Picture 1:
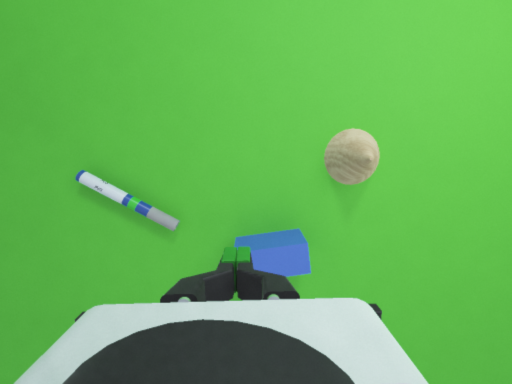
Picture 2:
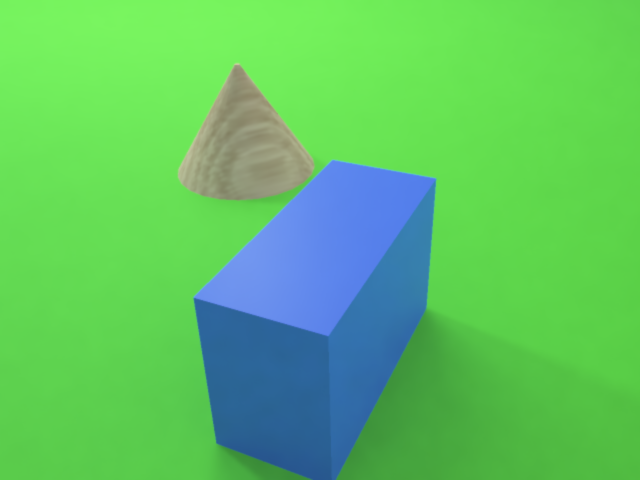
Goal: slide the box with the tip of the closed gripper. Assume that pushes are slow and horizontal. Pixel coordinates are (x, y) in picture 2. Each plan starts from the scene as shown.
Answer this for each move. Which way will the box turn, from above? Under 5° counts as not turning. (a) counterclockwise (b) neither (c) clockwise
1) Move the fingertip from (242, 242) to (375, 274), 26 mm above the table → c
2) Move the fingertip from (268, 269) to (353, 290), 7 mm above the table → c
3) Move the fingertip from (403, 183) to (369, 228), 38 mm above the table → b
